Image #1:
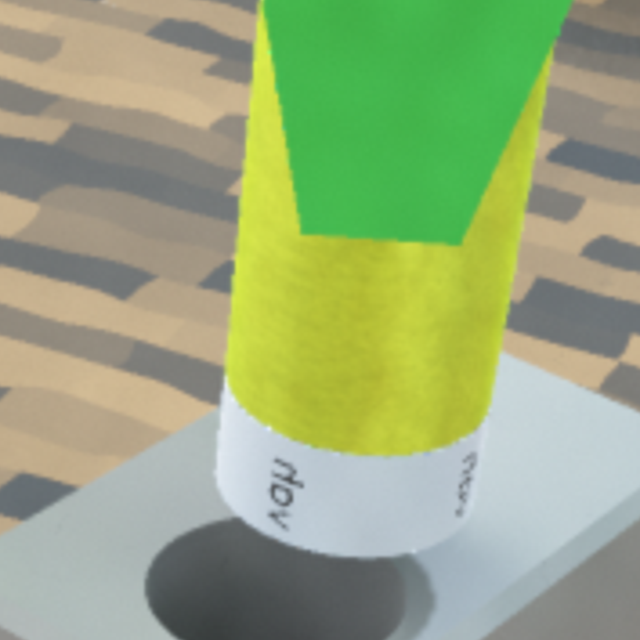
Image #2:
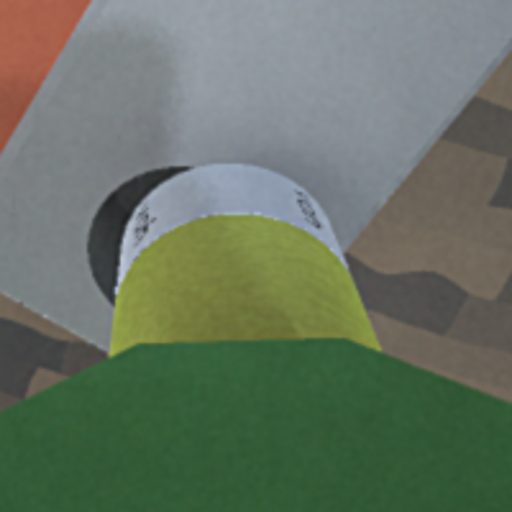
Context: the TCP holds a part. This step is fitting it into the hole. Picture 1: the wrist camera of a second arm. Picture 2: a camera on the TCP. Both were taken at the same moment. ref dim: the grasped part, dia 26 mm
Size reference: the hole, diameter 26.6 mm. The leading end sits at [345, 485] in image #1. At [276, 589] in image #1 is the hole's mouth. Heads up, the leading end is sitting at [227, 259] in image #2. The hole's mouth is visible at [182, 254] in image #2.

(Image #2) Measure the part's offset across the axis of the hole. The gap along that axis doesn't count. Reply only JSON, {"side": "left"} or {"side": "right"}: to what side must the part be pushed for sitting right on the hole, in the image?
{"side": "left"}

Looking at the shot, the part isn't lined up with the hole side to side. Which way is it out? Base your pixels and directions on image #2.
Right

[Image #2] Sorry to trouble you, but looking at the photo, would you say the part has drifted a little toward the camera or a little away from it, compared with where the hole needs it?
toward

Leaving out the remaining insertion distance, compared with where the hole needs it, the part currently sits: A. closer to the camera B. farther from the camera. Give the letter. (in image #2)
A

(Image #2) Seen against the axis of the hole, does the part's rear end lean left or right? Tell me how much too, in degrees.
2° right
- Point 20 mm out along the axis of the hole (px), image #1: [287, 419]
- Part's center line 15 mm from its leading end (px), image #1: [362, 354]
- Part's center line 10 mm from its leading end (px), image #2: [234, 311]
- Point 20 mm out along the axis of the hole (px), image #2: [178, 355]
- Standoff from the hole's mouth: 9.6 mm
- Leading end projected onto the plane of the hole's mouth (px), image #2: [225, 218]
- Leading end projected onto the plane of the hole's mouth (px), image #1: [338, 564]
